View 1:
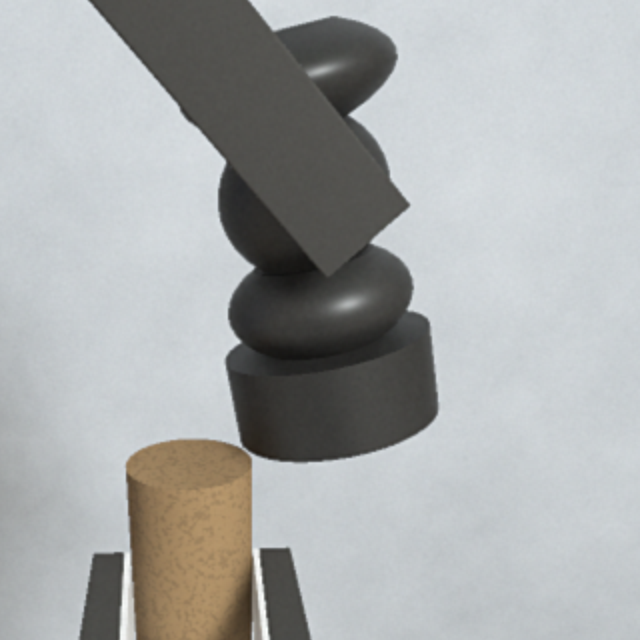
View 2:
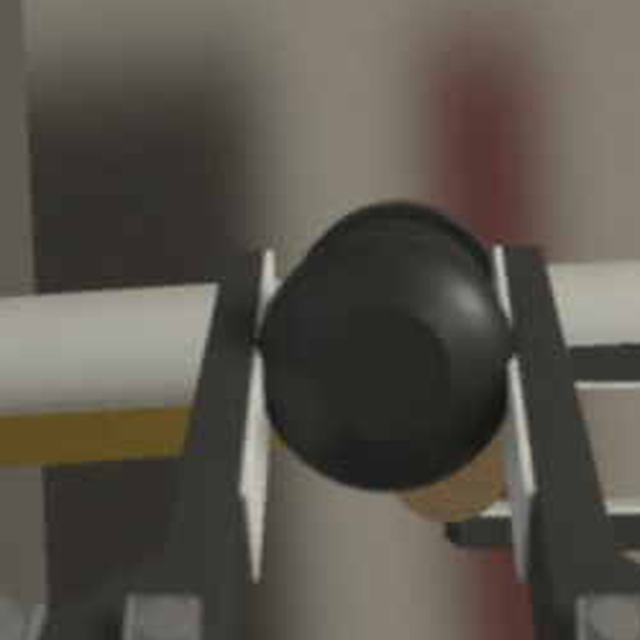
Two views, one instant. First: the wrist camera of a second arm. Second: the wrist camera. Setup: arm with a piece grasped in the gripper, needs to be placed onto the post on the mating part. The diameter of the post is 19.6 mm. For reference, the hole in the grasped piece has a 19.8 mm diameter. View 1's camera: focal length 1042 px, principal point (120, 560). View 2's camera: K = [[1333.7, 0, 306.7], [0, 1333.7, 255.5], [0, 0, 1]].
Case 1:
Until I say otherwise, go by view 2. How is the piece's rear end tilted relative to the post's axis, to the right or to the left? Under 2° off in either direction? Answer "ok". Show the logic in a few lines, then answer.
Leading end at (399, 301)
50 mm back along its center line: (384, 362)
If it were straight, that would be at (404, 285)
The difference has a component of 20.0 px to the left
At about 8.84 px/mm, that's 20.0 / 8.84 = 2.3 mm
Its rear end leans asin(2.3 / 50) = 3° that way, so its leading end points to the right
Answer: Left
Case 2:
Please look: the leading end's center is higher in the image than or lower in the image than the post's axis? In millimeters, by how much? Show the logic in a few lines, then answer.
Leading end at (399, 301), post at (447, 457)
Gap along the axis ≈ 2.9 mm
Pushed straight on, it lands at (399, 302)
Its miss has a component of 154.8 px toward the top of the picture
Scale that way ≈ 6.61 px/mm
Offset = 154.8 / 6.61 = 23.4 mm
Answer: Higher, 23.4 mm
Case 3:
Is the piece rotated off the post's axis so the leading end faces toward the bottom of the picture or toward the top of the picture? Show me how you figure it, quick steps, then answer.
Leading end at (399, 301)
50 mm back along its center line: (384, 362)
If it were straight, that would be at (404, 285)
The difference has a component of 77.1 px toward the bottom of the picture
At about 8.83 px/mm, that's 77.1 / 8.83 = 8.7 mm
Its rear end leans asin(8.7 / 50) = 10° that way, so its leading end points toward the top of the picture
Answer: Up
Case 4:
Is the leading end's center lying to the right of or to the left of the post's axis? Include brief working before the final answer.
Leading end at (399, 301), post at (447, 457)
Gap along the axis ≈ 2.9 mm
Pushed straight on, it lands at (399, 302)
Its miss has a component of 47.1 px to the left
Scale that way ≈ 6.6 px/mm
Offset = 47.1 / 6.6 = 7.1 mm
Answer: Left
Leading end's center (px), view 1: (337, 423)
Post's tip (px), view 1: (188, 463)
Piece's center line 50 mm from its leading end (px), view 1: (286, 82)
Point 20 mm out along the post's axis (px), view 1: (185, 336)
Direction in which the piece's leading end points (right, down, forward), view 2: [0.10, -0.10, 0.99]
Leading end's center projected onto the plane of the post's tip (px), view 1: (336, 440)
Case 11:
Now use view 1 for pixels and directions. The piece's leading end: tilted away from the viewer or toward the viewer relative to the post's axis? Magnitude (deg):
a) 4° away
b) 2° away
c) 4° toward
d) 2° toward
d
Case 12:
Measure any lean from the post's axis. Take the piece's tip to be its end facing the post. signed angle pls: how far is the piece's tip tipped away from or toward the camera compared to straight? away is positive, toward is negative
-2°
